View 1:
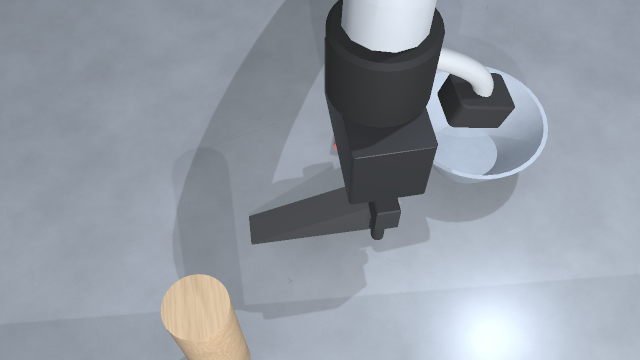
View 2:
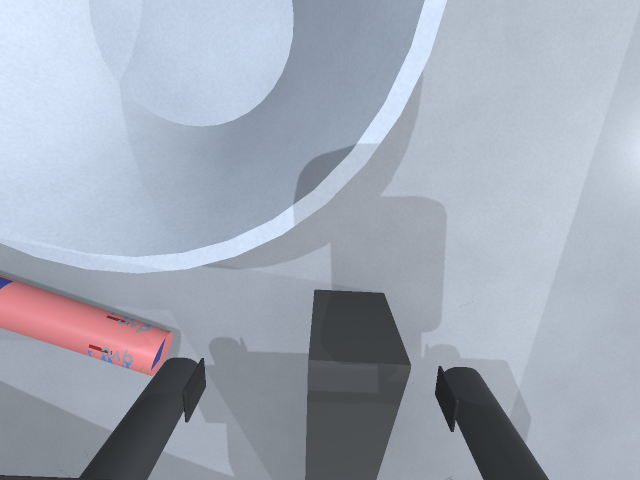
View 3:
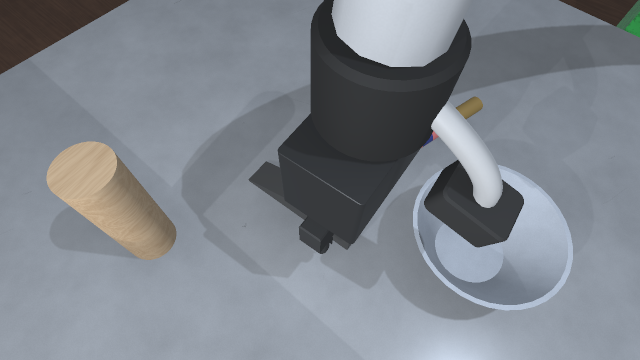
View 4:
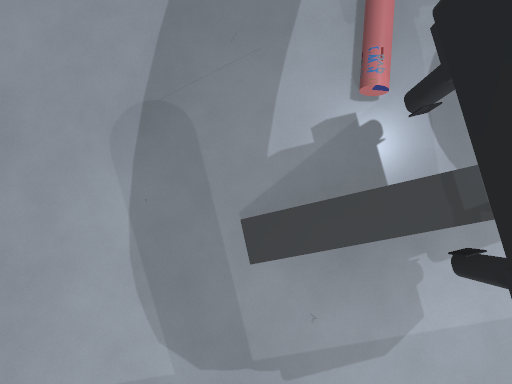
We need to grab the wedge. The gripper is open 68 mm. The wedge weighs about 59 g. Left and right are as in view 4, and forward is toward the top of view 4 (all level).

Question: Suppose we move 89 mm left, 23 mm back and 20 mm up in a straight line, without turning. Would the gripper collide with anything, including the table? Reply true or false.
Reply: false
